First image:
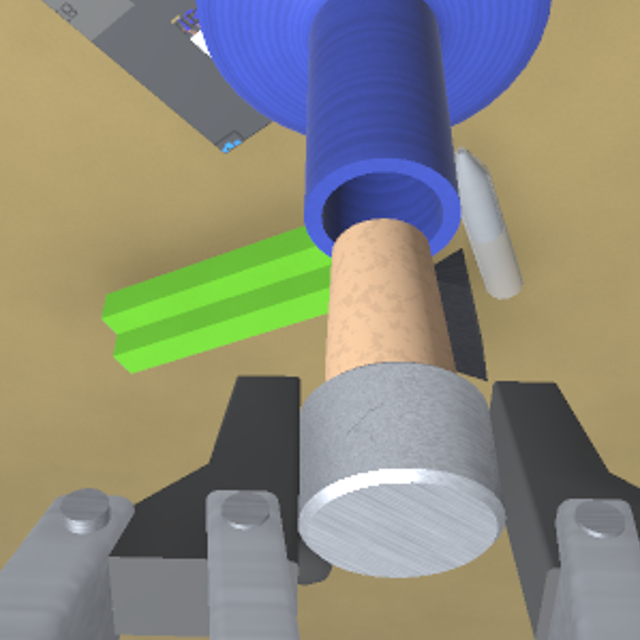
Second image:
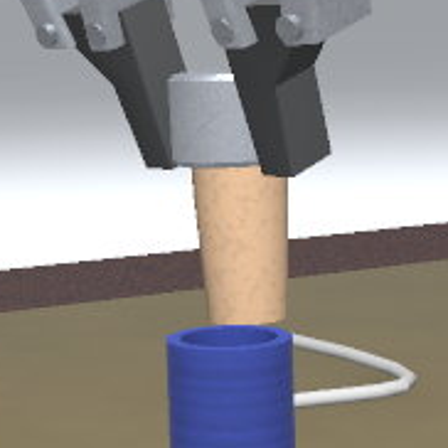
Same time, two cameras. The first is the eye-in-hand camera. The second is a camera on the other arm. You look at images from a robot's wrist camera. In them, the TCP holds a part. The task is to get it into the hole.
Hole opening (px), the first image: [382, 217]
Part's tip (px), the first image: [381, 254]
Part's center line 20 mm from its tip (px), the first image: [389, 366]
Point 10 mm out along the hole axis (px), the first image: [384, 270]
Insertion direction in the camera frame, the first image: [0.03, -0.72, 0.69]
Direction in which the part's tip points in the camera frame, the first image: [0.01, -0.71, 0.71]
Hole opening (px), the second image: [229, 337]
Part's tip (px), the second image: [248, 317]
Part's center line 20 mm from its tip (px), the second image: [241, 204]
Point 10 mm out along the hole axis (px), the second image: [227, 279]
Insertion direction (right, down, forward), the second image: [0.03, 1.00, 0.07]
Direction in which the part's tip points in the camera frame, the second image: [0.06, 1.00, 0.07]
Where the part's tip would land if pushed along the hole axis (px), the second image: [248, 332]
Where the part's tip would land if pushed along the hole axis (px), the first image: [380, 240]

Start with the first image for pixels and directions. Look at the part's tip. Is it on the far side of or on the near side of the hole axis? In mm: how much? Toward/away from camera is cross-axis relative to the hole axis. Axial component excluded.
4.7 mm to the far side

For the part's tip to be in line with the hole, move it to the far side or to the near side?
Near side

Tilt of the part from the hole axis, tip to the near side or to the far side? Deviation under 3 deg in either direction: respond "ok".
ok

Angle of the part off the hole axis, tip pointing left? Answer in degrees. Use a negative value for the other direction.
1
